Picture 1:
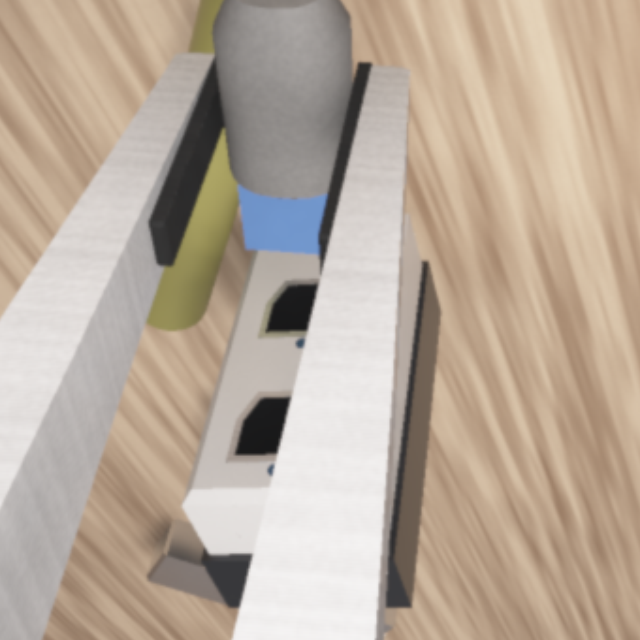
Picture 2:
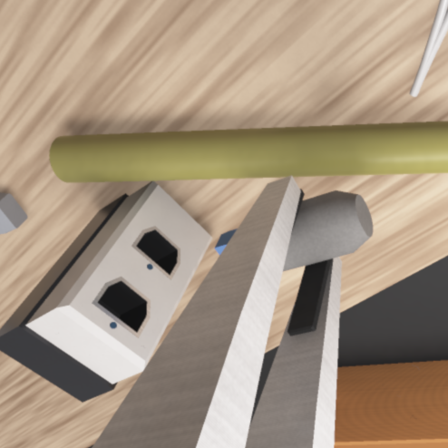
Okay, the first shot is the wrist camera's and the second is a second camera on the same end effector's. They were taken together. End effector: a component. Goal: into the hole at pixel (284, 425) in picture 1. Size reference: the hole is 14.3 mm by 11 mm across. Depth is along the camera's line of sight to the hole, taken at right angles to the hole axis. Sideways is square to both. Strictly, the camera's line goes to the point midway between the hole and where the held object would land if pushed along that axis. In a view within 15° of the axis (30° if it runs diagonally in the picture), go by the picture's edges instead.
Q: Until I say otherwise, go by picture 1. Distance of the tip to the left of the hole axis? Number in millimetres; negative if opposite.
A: -12.9
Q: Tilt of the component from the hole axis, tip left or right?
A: Left
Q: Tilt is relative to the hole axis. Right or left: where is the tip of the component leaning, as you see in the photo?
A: left
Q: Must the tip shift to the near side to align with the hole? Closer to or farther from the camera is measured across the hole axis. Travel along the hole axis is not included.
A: Yes
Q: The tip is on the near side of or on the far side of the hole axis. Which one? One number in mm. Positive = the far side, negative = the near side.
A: 8.7
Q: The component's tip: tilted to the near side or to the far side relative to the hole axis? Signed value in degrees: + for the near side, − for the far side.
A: -4.2
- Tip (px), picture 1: (298, 228)
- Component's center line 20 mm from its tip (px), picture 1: (290, 126)
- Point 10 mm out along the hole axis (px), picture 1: (267, 387)
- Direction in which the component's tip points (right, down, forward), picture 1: [-0.02, 0.76, 0.65]
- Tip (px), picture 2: (232, 254)
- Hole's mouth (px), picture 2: (126, 304)
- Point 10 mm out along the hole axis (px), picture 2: (148, 292)
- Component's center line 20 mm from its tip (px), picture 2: (291, 237)
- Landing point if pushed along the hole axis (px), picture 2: (164, 288)
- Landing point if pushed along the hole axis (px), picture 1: (342, 355)
